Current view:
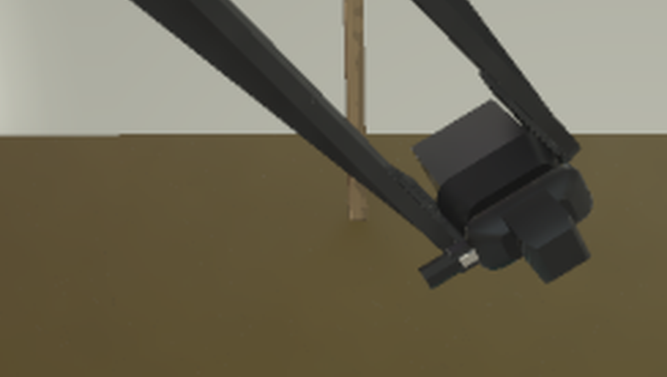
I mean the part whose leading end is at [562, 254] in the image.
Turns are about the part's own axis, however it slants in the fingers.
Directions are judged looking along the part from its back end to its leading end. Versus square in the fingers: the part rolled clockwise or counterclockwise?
Counterclockwise

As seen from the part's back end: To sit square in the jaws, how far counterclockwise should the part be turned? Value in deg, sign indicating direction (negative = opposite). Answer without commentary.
-15.4

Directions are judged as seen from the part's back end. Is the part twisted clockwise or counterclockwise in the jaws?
Counterclockwise

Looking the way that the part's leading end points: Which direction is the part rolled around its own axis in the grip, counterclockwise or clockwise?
Counterclockwise
